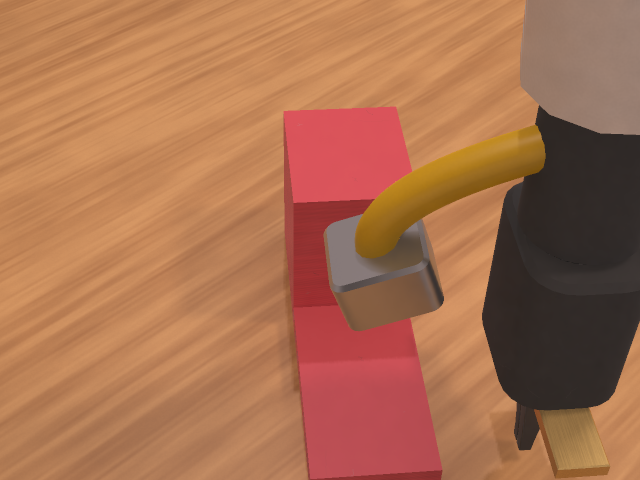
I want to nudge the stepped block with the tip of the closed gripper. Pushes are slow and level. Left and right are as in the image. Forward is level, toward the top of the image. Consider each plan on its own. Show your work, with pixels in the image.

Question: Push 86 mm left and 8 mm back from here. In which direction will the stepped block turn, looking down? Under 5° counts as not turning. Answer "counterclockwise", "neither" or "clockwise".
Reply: Center of mass: (347, 245)
Path: (522, 441) to (310, 455)
Looking along the push, its line passes 94 mm left of the center of mass.
Pushing on the left turns it clockwise.
Answer: clockwise

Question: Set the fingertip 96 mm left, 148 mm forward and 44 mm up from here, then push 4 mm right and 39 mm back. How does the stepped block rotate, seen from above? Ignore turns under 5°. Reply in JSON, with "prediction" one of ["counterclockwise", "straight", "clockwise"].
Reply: Center of mass: (347, 245)
Path: (293, 129) to (299, 181)
Looking along the push, its line passes 20 mm right of the center of mass.
Pushing on the right turns it counterclockwise.
Answer: {"prediction": "counterclockwise"}

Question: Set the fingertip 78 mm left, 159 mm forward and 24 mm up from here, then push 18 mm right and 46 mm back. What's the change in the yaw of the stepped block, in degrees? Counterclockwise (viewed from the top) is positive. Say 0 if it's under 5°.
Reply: Center of mass: (347, 245)
Path: (329, 149) to (367, 210)
Looking along the push, its line passes 19 mm left of the center of mass.
Pushing on the left turns it clockwise.
Answer: -7

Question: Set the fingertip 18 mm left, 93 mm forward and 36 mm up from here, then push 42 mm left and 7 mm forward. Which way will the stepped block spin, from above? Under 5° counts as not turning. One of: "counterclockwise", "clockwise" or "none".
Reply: Center of mass: (347, 245)
Path: (463, 220) to (369, 209)
Looking along the push, its line passes 13 mm right of the center of mass.
Pushing on the right turns it counterclockwise.
Answer: counterclockwise
